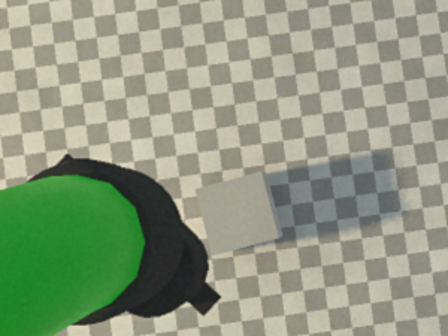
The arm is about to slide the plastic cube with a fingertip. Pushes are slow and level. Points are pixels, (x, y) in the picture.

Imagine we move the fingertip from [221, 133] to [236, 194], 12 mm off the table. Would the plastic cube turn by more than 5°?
No

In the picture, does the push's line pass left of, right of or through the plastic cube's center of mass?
Through it

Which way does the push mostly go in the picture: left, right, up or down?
down
